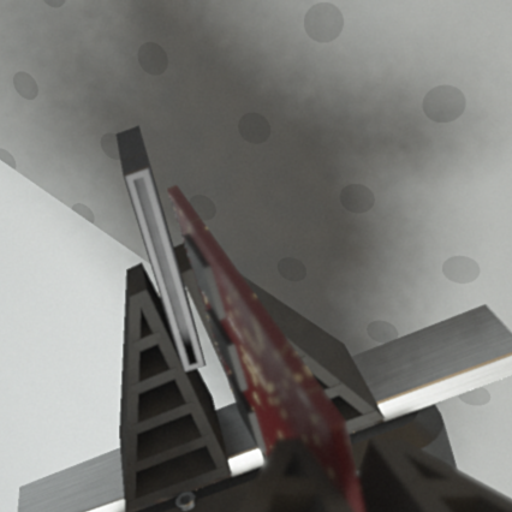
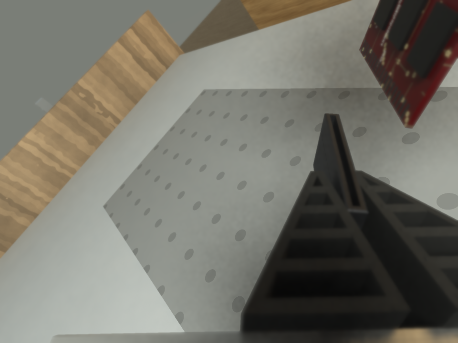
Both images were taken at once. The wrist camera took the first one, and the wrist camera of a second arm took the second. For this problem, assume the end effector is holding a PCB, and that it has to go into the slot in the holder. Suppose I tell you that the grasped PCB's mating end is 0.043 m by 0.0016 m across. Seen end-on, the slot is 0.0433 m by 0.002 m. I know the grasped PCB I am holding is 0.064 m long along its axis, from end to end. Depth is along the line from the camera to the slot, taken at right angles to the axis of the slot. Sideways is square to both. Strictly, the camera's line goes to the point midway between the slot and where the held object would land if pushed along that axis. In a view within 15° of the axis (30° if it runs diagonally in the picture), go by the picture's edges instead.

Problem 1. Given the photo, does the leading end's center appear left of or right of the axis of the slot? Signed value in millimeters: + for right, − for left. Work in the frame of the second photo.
+4
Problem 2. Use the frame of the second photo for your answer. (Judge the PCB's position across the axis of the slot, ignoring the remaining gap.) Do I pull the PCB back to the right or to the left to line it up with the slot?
left
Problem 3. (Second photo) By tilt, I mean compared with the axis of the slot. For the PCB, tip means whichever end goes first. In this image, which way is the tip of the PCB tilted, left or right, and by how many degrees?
Left, 8 degrees
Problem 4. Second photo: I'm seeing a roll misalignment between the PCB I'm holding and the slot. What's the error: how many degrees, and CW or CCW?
2° CCW
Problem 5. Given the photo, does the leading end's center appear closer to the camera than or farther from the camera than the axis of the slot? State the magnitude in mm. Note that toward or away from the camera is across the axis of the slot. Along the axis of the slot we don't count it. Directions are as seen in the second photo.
farther, 7 mm
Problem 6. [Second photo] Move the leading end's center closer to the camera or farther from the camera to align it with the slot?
closer
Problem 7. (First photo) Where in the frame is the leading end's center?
[205, 296]
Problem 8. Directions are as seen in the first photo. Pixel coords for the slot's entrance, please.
[168, 278]
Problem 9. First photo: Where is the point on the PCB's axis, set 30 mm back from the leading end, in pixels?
[264, 393]
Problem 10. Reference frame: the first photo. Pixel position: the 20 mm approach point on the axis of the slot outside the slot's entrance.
[180, 330]
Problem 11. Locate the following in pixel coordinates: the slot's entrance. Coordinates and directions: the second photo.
[342, 152]
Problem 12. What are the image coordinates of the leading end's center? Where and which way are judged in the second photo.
[380, 82]
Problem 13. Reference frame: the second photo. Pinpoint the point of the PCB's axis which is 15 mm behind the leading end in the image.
[409, 22]
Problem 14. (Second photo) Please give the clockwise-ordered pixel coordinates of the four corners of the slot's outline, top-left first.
[329, 115], [335, 115], [360, 206], [352, 206]
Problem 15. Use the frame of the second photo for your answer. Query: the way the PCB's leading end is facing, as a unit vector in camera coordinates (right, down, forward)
[-0.12, 0.73, 0.68]
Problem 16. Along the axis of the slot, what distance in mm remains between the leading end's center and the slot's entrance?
20 mm
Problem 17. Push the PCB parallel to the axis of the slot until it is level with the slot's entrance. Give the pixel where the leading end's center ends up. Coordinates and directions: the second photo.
[359, 143]
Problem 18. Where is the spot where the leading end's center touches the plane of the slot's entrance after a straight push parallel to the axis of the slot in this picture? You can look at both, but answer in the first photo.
[191, 247]
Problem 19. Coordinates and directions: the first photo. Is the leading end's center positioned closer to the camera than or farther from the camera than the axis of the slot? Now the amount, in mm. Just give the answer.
closer, 5 mm
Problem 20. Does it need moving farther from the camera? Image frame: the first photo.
Yes.
